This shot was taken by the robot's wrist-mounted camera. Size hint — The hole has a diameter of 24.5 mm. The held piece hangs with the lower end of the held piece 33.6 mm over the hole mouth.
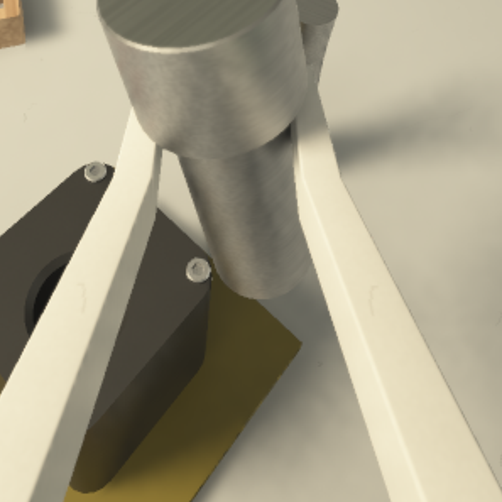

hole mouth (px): (78, 303)
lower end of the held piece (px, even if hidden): (263, 251)
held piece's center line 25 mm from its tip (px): (247, 190)
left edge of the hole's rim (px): (32, 306)
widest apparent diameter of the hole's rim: 101 px
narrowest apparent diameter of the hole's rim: 87 px
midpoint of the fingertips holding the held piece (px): (227, 84)
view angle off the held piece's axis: 29.9°
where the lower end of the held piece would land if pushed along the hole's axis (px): (253, 306)
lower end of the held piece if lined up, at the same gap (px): (65, 247)

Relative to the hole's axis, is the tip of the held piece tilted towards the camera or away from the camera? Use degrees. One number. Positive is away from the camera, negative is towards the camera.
-7.0

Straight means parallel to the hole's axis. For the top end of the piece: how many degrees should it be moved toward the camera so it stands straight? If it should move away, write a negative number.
+7.0°

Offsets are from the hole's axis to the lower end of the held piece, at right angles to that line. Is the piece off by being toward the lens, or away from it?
Toward the lens, 4.0 mm.

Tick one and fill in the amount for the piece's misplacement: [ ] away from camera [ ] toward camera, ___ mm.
Toward camera, 4.0 mm
